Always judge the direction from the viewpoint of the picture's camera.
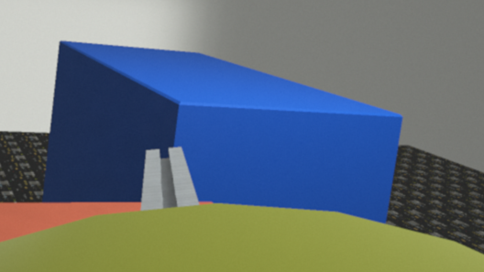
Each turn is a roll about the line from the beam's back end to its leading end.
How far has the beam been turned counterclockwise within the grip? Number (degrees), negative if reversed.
5
